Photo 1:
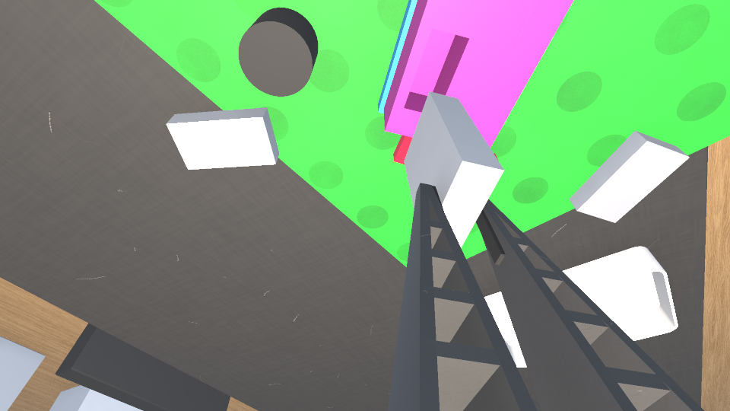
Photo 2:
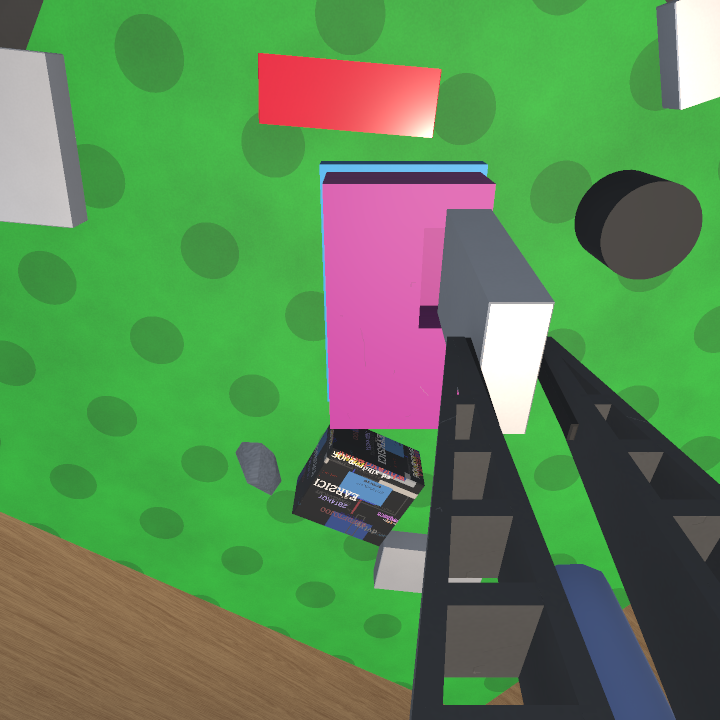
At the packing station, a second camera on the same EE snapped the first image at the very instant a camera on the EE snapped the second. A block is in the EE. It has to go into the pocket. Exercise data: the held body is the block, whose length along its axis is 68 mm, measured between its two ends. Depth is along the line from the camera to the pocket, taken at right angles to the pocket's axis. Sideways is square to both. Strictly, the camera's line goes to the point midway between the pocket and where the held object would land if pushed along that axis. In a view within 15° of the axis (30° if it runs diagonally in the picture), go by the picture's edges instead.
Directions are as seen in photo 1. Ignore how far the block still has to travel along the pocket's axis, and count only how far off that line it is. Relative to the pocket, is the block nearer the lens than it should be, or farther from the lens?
Farther
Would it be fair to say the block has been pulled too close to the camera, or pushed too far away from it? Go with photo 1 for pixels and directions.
pushed
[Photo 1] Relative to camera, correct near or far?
Near
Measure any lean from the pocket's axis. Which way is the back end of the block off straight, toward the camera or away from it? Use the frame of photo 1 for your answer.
Toward the camera, by 4°.
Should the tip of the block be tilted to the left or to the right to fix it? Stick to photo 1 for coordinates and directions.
The tip should be tilted to the right.
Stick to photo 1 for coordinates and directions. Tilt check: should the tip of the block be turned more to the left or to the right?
right
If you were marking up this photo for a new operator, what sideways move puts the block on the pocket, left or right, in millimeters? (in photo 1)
Right, 10.5 mm
